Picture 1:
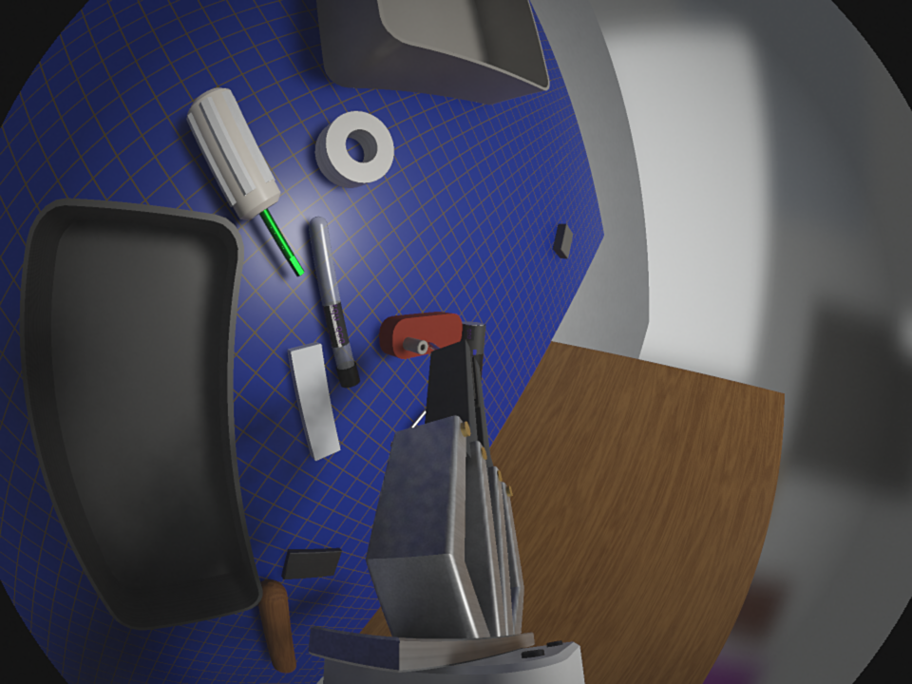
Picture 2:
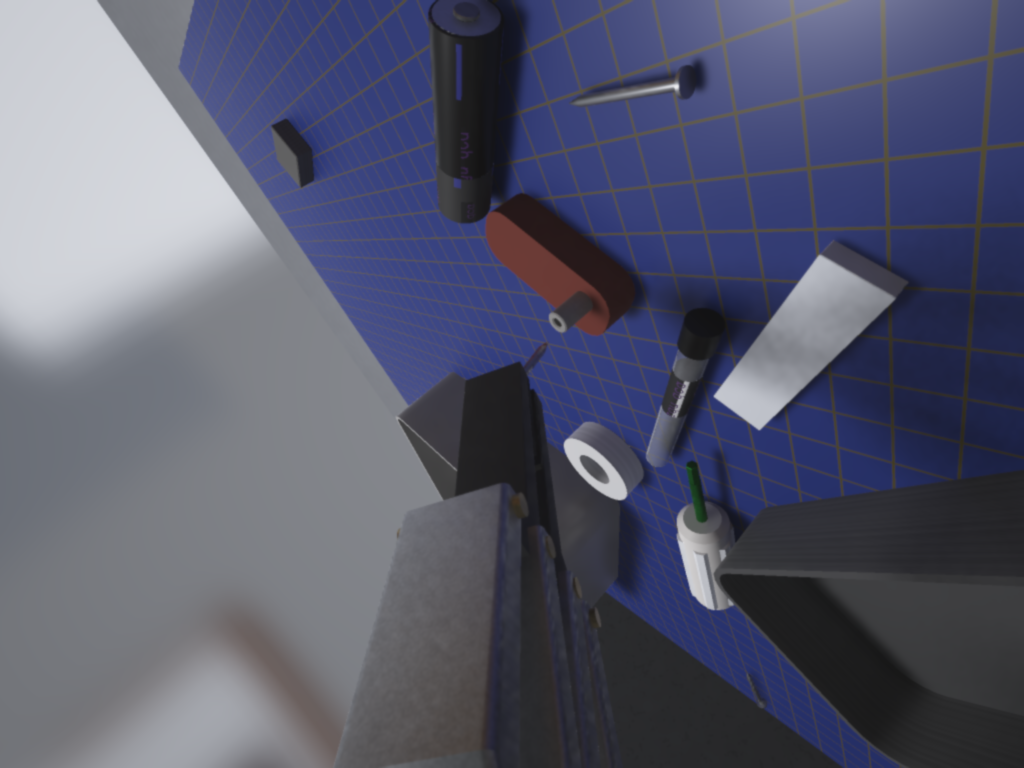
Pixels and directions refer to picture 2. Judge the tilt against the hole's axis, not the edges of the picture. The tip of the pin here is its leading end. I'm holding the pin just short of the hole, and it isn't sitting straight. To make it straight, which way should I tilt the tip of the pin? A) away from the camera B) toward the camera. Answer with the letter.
B
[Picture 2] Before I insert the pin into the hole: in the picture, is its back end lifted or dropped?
Dropped
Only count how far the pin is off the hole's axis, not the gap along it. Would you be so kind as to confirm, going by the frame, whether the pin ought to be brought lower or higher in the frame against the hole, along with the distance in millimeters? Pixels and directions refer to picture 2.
Higher, 2.8 mm
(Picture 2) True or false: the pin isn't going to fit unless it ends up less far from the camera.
True
